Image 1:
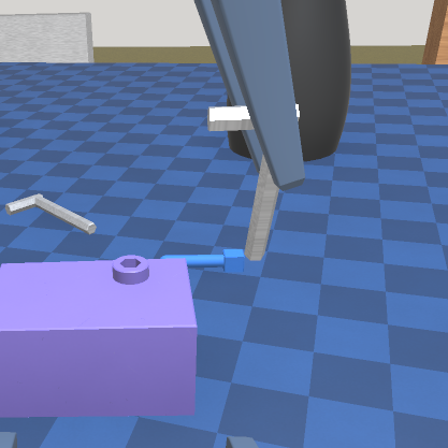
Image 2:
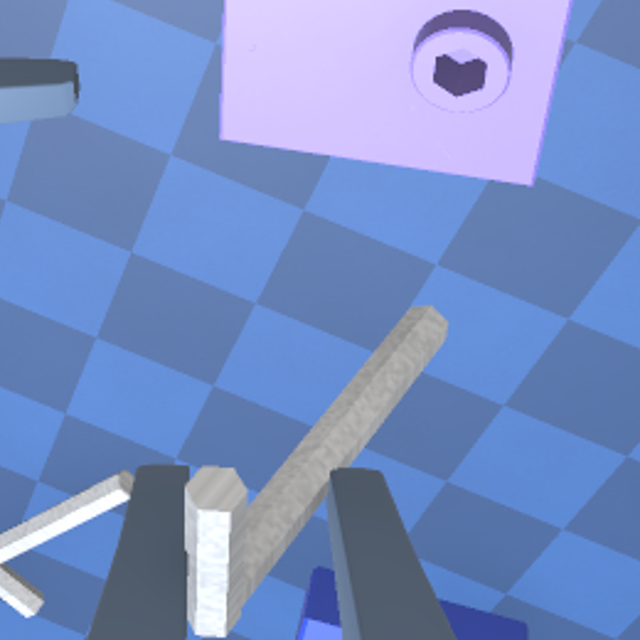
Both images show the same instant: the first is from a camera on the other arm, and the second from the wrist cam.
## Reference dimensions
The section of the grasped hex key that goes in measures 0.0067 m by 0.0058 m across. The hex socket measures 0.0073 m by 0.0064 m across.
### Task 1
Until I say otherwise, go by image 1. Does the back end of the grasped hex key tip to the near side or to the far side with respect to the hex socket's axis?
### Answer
near side

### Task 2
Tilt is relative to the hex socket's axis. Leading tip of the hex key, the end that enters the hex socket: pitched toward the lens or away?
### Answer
Away

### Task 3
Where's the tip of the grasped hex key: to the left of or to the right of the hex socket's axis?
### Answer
right

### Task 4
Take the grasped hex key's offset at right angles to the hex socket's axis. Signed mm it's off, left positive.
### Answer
-41 mm

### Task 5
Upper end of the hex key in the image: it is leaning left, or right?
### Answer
right

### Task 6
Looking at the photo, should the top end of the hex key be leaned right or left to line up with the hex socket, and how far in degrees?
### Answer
Left, 2°

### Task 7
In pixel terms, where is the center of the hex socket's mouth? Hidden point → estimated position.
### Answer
(130, 263)

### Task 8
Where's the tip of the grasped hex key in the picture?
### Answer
(254, 254)

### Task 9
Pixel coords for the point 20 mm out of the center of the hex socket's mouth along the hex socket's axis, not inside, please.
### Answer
(128, 208)

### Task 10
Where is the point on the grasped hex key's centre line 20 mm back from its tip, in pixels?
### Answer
(263, 211)

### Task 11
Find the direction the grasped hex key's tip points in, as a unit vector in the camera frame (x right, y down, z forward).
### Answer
[0.07, 0.61, 0.79]

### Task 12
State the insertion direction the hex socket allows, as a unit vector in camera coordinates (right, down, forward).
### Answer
[0.06, 0.86, 0.51]

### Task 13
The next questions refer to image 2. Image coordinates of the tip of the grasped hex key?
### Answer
(429, 321)

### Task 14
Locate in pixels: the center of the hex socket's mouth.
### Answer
(459, 72)

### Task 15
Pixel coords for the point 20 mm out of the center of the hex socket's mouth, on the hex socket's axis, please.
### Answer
(447, 166)

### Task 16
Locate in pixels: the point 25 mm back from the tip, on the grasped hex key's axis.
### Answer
(343, 431)

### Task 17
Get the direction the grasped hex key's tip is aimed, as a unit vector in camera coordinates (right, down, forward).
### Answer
[0.57, -0.49, 0.66]

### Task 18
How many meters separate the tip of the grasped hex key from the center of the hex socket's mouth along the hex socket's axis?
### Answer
0.001 m

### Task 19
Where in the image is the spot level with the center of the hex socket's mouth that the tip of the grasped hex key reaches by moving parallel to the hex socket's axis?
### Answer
(430, 316)

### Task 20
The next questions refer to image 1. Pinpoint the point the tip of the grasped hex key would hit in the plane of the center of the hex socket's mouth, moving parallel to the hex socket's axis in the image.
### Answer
(253, 257)
